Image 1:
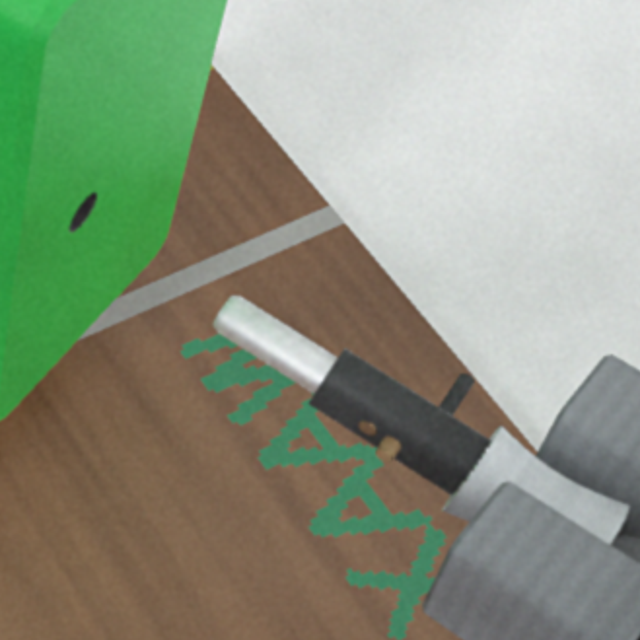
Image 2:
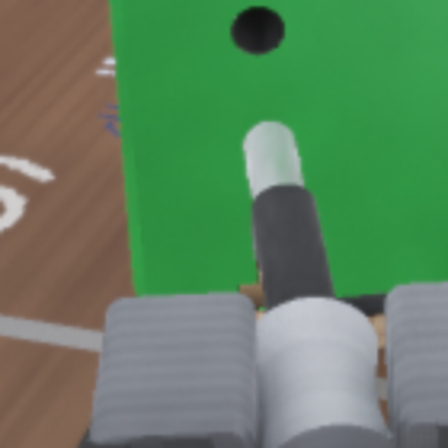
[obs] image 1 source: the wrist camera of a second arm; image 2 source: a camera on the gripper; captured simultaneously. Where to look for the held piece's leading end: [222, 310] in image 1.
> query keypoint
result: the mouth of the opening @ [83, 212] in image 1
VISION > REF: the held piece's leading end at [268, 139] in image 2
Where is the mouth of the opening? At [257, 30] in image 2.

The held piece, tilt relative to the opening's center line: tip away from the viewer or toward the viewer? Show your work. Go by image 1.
If it were straight, the held piece would be seen about 79° from end-on
It's seen about 84° from end-on
Its back end leans 84 - 79 = 5° away from the viewer, so its tip points toward the viewer
Answer: toward
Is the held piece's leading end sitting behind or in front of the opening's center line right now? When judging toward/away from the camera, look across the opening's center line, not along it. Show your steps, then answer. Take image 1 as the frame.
Image 1: tip at [222, 310], opening at [83, 212]
Image 2: tip at [268, 139], opening at [257, 30]
Let g be the gap along the axis, d the offset away from image 1's camera, and s the offset downward in image 1
s ≈ 0.8 mm
In image 1 it looks 17.4 mm out along the axis: 0.96 g + 0.29 d = 17.4
In image 2 it looks 9.1 mm out along the axis: 0.44 g + 0.76 d + 0.48 s = 9.1
Solving: g = 17.8 mm, d = 1.2 mm
Answer: behind
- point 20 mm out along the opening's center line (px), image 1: [243, 314]
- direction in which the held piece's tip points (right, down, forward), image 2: [-0.14, -0.45, 0.88]
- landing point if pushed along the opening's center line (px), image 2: [259, 45]
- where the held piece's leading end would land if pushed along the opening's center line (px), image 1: [82, 220]
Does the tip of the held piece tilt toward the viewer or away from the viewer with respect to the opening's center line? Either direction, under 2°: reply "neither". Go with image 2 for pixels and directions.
toward
